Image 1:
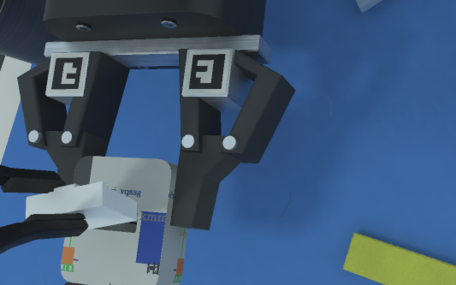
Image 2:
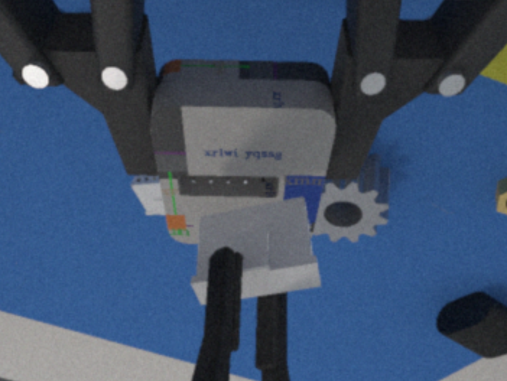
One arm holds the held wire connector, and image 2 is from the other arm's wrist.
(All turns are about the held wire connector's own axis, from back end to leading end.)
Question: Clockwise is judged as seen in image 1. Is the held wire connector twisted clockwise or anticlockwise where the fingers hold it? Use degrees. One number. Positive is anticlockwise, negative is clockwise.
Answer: -26
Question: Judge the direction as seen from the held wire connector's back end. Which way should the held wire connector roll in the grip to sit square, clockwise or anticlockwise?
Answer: anticlockwise
